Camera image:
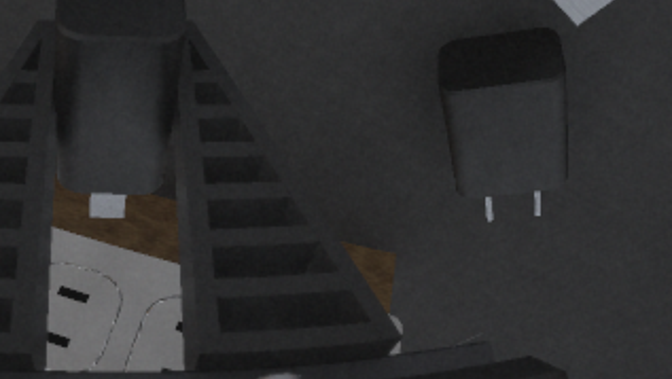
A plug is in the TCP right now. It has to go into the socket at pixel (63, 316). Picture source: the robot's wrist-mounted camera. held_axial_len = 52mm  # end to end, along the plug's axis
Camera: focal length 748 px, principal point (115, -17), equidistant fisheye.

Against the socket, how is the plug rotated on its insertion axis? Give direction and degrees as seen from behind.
Anticlockwise 19°
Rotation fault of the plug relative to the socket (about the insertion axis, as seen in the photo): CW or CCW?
CCW
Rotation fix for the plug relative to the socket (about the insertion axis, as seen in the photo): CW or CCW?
CW
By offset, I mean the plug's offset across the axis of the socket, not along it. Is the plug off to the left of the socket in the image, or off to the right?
It's off to the right.
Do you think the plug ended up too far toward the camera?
No
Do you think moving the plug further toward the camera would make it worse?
No
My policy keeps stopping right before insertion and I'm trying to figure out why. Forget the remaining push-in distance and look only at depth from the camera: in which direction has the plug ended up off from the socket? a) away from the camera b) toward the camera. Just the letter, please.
a
